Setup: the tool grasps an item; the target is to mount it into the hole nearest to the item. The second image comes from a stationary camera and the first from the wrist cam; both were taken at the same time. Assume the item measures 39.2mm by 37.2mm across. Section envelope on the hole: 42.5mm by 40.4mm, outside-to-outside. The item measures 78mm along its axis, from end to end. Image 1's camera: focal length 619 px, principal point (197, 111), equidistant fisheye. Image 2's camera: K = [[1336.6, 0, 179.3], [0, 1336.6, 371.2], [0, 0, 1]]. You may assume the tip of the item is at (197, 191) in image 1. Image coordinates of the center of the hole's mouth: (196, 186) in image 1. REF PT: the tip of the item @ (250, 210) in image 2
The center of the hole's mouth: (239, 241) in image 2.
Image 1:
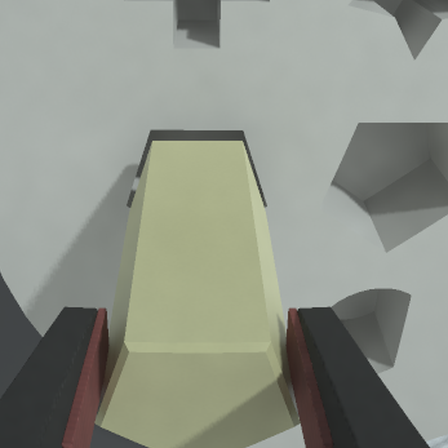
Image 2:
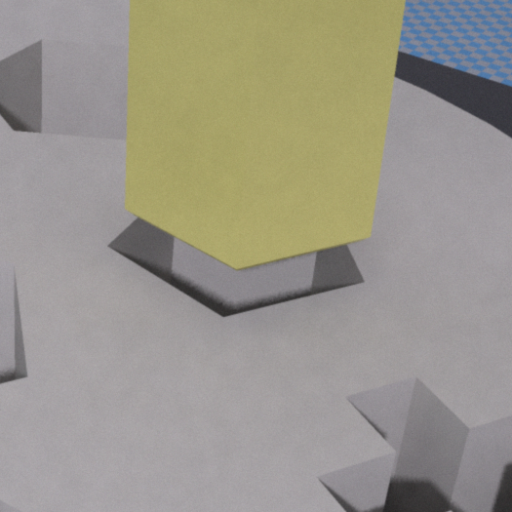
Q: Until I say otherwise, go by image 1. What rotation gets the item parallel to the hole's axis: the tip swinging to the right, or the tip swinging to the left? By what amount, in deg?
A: Right, 0.5 degrees
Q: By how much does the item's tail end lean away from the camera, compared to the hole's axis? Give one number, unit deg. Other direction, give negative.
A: 2.0
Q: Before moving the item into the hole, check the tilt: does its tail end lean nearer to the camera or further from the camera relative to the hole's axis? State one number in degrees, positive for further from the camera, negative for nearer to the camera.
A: 2.0
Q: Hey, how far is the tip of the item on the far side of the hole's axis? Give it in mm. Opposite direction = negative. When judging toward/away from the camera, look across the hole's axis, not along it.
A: -2
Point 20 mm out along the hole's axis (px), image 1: (196, 222)
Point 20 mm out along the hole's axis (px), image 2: (251, 134)
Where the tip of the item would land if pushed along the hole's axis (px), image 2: (245, 249)
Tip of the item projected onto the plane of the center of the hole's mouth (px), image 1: (197, 178)
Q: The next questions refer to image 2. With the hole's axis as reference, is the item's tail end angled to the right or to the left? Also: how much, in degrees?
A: Left, 1.5 degrees
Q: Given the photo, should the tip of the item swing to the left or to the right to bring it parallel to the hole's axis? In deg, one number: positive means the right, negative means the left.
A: -1.5
